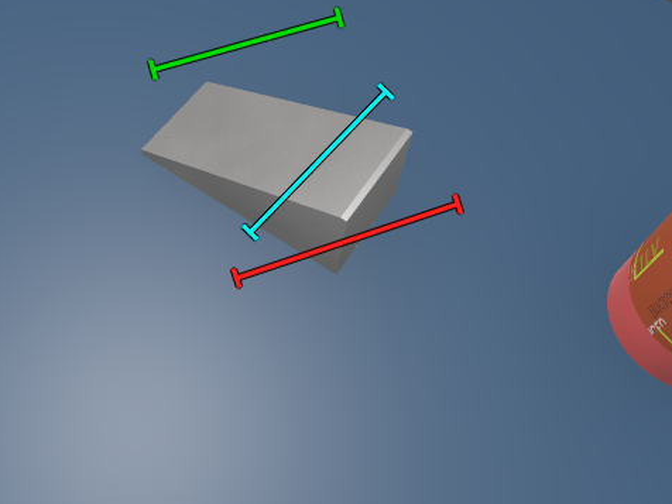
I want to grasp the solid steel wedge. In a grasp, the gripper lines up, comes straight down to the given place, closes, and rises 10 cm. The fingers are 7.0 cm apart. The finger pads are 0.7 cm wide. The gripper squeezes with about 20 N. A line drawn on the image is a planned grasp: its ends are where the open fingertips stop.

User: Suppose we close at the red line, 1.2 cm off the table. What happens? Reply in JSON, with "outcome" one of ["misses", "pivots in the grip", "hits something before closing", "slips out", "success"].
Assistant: {"outcome": "slips out"}
